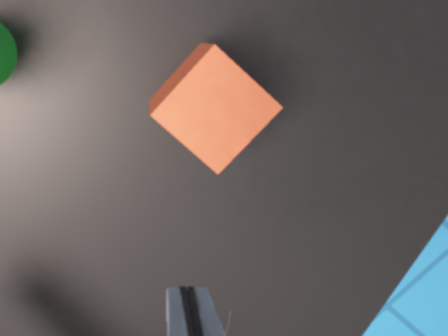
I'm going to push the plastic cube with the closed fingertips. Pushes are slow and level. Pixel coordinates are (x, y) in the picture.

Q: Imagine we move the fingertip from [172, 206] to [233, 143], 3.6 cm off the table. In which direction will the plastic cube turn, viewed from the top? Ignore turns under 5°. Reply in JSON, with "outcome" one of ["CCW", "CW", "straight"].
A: {"outcome": "CCW"}
